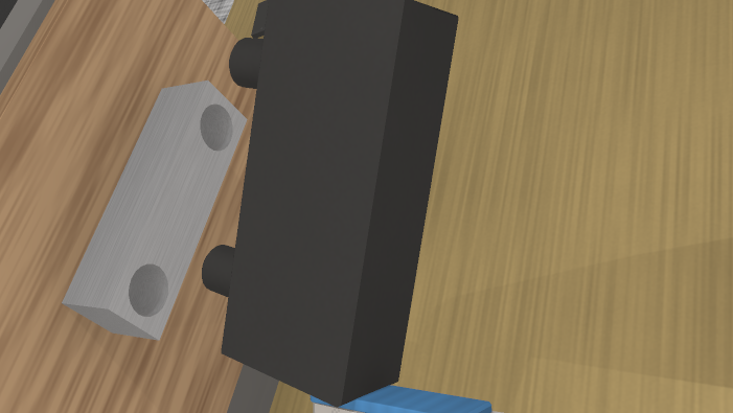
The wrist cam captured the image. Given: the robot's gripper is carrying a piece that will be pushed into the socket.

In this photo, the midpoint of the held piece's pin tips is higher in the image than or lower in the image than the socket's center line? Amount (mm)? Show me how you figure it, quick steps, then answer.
Leading end at (229,166), socket at (184,204)
Gap along the axis ≈ 15.9 mm
Pushed straight in, it lands at (167,170)
Its miss has a component of 34.8 px up in the image
Scale that way ≈ 5.23 px/mm
Offset = 34.8 / 5.23 = 6.7 mm
Answer: Higher, 6.7 mm
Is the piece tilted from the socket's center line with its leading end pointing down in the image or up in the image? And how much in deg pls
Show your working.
Leading end at (229,166)
30 mm back along its center line: (376,201)
If it were straight, that would be at (378,155)
The difference has a component of 45.1 px down in the image
At about 6.75 px/mm, that's 45.1 / 6.75 = 6.7 mm
Its tail end leans asin(6.7 / 30) = 13° that way, so its leading end points up in the image
Answer: Up, 13°
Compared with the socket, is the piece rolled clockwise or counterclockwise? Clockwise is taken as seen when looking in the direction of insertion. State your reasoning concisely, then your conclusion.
Across its leading end, its midline runs from (213,288) to (246,38)
Matched to the socket, that would run from (166,277) to (286,65)
So it's rolled about 32° counterclockwise
Answer: Counterclockwise
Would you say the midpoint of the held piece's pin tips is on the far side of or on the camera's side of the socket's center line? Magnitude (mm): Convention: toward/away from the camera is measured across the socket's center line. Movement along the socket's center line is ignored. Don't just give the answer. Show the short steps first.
Leading end at (229,166), socket at (184,204)
Gap along the axis ≈ 15.9 mm
Pushed straight in, it lands at (167,170)
Its miss has a component of 15.4 px towards the camera
Scale that way ≈ 3.83 px/mm
Offset = 15.4 / 3.83 = 4.0 mm
Answer: Camera's side, 4.0 mm
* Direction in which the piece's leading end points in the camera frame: [-0.73, -0.18, 0.66]
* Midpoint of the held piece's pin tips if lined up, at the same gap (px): (246,203)
